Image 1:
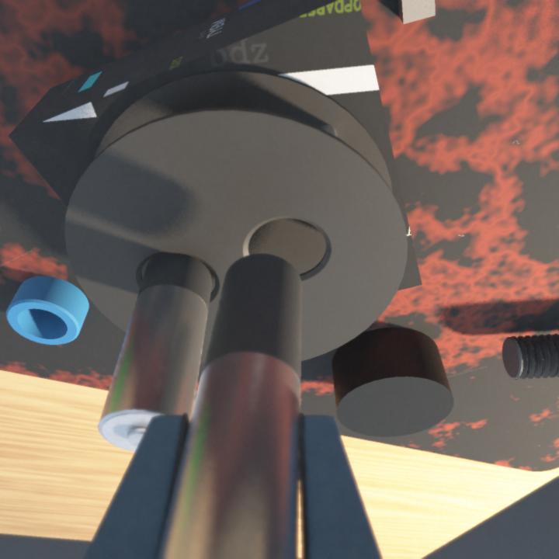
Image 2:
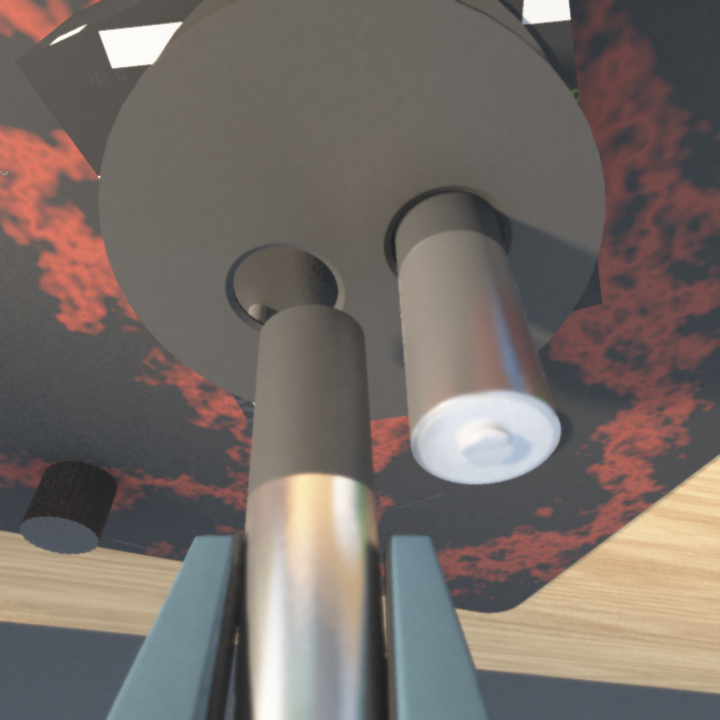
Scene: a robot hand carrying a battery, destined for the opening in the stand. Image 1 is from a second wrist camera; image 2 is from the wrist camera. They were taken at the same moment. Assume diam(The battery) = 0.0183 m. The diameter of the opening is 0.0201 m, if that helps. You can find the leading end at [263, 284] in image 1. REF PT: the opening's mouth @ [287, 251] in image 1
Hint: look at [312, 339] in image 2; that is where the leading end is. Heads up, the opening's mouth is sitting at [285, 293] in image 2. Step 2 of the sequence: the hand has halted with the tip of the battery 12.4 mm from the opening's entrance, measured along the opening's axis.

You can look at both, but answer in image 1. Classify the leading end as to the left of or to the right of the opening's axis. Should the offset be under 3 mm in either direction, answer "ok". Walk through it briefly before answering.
Leading end at [263, 284], opening at [287, 251]
Gap along the axis ≈ 12.4 mm
Pushed straight in, it lands at [264, 250]
Its miss has a component of 22.8 px left
Scale that way ≈ 3.91 px/mm
Offset = 22.8 / 3.91 = 5.8 mm
Answer: left

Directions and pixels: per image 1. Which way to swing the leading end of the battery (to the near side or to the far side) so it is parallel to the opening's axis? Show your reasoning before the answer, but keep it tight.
Leading end at [263, 284]
50 mm back along its center line: [237, 487]
If it were straight, that would be at [255, 507]
The difference has a component of 16.5 px to the near side
At about 2.52 px/mm, that's 16.5 / 2.52 = 6.5 mm
Its back end leans asin(6.5 / 50) = 7° that way, so its leading end points to the far side
Answer: near side

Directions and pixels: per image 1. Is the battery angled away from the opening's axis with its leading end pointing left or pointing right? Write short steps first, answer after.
Leading end at [263, 284]
50 mm back along its center line: [237, 487]
If it were straight, that would be at [255, 507]
The difference has a component of 15.9 px left
At about 6.5 px/mm, that's 15.9 / 6.5 = 2.4 mm
Its back end leans asin(2.4 / 50) = 3° that way, so its leading end points right
Answer: right
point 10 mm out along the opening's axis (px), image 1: [287, 278]
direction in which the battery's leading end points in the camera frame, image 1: [0.05, -0.60, 0.80]
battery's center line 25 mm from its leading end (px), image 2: [312, 466]
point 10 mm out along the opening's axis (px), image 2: [280, 328]
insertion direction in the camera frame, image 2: [0.00, -0.70, 0.72]
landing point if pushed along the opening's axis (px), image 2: [316, 295]

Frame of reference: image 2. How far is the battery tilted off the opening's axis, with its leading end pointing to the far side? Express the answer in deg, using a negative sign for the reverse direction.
-7
